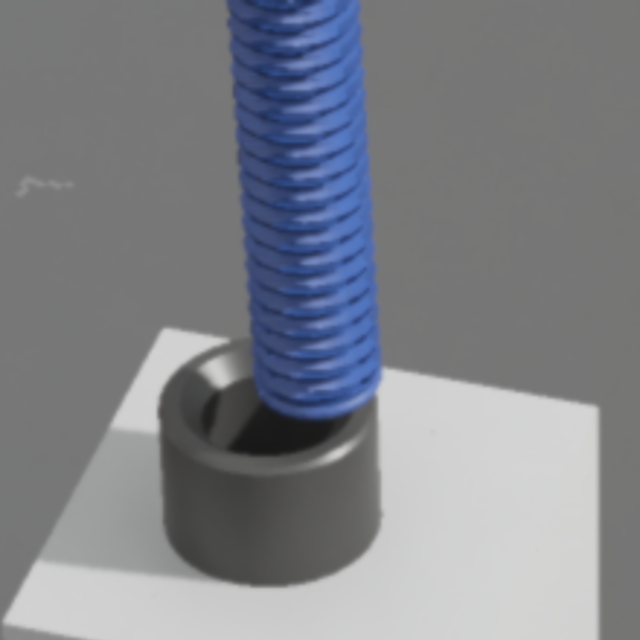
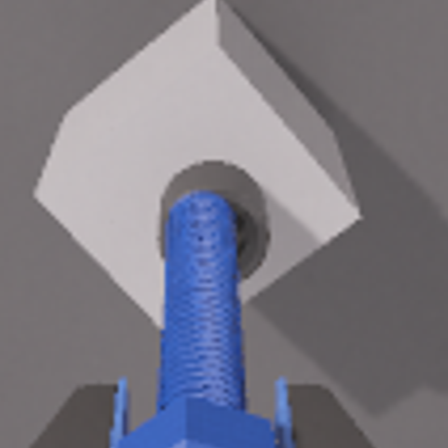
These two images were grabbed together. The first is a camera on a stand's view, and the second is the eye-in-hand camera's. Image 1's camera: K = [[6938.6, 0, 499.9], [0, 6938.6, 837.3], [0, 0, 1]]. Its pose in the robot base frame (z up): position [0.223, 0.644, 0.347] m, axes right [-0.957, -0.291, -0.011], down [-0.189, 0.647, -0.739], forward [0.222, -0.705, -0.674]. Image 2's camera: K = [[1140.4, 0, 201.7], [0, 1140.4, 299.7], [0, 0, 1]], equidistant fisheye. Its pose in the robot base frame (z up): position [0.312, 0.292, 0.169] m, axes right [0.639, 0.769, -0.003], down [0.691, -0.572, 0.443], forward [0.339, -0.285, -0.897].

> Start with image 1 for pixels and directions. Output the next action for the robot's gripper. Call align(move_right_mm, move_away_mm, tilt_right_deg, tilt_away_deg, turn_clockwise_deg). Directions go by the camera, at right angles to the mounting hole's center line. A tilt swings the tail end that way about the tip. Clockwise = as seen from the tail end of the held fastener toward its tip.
align(-4.0, 3.2, 1, -2, 0)

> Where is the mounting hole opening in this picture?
[267, 401]

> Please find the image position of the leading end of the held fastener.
[318, 383]

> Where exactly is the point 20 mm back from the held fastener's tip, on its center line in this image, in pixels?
[304, 168]

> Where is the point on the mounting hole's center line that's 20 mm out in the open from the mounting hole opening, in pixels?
[258, 193]

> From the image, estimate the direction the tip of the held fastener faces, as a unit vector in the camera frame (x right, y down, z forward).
[0.04, 0.76, 0.65]

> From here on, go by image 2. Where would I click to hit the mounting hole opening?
[213, 239]

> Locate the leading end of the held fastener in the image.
[201, 220]

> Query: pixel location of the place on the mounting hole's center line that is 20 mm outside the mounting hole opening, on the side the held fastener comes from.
[214, 297]

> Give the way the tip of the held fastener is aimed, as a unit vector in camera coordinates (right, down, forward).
[0.00, -0.48, 0.88]

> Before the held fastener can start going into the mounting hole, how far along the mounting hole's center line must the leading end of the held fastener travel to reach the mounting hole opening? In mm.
4 mm

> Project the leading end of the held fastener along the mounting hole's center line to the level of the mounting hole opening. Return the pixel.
[201, 210]

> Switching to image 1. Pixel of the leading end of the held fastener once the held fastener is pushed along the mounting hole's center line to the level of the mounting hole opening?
[320, 425]

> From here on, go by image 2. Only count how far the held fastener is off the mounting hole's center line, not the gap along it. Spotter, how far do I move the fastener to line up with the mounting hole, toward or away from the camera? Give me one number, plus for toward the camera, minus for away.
-5 mm

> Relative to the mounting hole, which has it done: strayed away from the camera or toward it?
toward
